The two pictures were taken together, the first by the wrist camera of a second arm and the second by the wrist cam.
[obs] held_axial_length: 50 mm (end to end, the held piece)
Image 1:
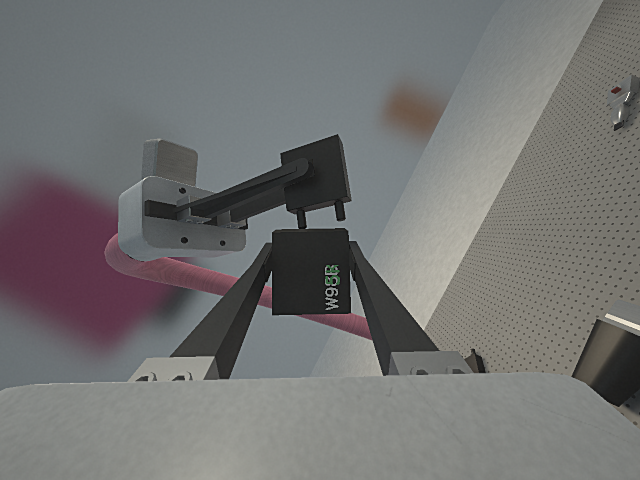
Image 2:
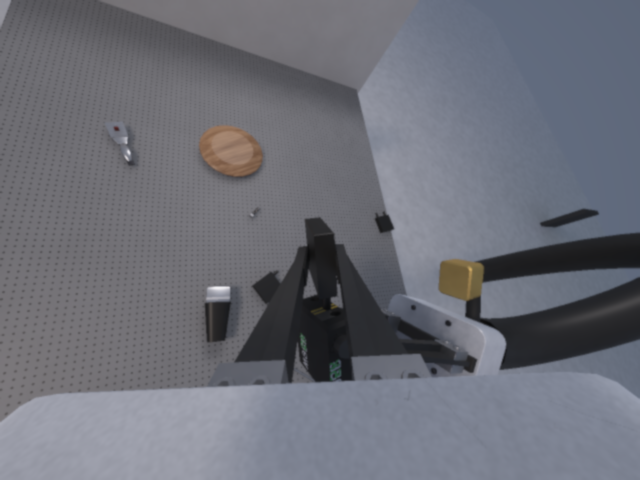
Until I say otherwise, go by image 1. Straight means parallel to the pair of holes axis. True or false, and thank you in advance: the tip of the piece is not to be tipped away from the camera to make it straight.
False
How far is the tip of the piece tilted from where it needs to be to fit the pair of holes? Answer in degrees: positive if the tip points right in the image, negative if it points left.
+6.3°
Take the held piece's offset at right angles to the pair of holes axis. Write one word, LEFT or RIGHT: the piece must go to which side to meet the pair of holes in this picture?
LEFT
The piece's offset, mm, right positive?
5 mm
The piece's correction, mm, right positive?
-5 mm
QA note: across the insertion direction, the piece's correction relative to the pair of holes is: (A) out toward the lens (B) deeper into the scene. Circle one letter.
B
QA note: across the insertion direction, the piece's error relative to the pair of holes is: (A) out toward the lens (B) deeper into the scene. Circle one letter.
A
